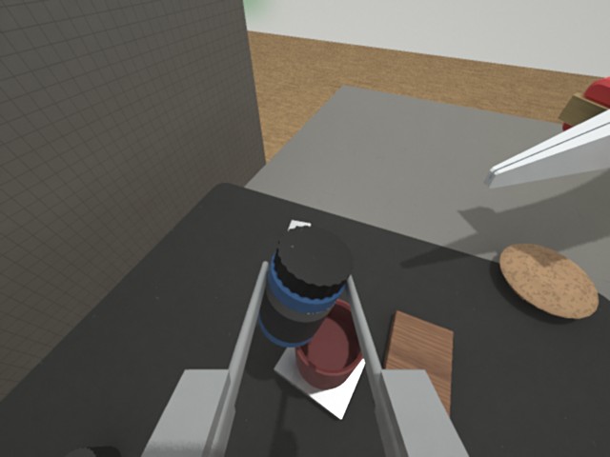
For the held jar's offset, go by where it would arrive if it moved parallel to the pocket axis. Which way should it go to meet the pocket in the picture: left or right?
Right
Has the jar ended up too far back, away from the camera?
Yes
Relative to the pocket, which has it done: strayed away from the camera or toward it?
away
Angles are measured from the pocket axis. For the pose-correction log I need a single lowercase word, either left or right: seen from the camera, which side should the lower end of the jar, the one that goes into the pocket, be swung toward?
right
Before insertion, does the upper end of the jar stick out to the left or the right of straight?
right
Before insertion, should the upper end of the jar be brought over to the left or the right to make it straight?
left
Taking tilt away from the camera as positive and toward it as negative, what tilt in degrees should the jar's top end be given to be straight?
-8°
